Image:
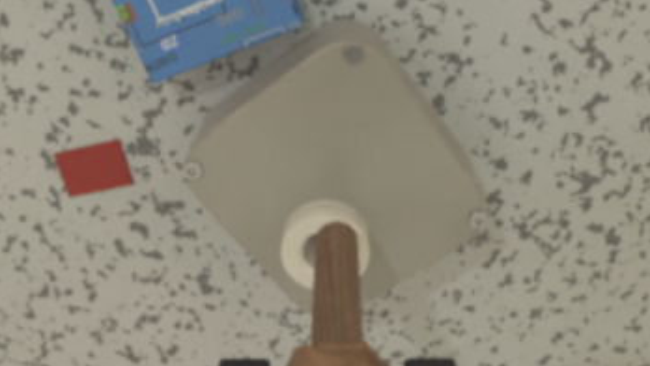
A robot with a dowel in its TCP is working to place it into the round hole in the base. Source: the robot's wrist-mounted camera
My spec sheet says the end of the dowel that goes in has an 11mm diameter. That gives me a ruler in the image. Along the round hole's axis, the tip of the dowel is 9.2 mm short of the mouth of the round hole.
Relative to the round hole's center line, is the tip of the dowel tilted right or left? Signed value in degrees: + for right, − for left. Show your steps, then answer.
Tip at [336, 238]
30 mm back along its center line: [336, 304]
If it were straight, that would be at [336, 304]
The difference has a component of 0.0 px right
At about 4.46 px/mm, that's 0.0 / 4.46 = 0.0 mm
Its back end leans asin(0.0 / 30) = 0° that way
Answer: 0
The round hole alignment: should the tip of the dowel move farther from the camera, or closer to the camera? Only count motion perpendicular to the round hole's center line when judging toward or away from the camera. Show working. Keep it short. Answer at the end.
Tip at [336, 238], round hole at [325, 253]
Gap along the axis ≈ 9.2 mm
Pushed straight in, it lands at [336, 221]
Its miss has a component of 32.7 px closer to the camera
Scale that way ≈ 3.2 px/mm
Offset = 32.7 / 3.2 = 10.2 mm
Answer: farther
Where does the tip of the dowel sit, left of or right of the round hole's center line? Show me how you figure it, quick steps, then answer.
Tip at [336, 238], round hole at [325, 253]
Gap along the axis ≈ 9.2 mm
Pushed straight in, it lands at [336, 221]
Its miss has a component of 11.0 px right
Scale that way ≈ 3.68 px/mm
Offset = 11.0 / 3.68 = 3.0 mm
Answer: right
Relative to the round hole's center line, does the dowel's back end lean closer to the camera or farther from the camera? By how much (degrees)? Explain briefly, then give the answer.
If it were straight, the dowel would be seen about 30° from end-on
It's seen about 30° from end-on
Its back end leans 30 - 30 = 0°
Answer: 0 degrees
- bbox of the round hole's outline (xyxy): [301, 233, 348, 273]
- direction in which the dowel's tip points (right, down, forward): [0.03, -0.47, 0.88]
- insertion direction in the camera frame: [0.03, -0.47, 0.88]
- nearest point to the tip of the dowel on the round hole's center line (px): [324, 271]
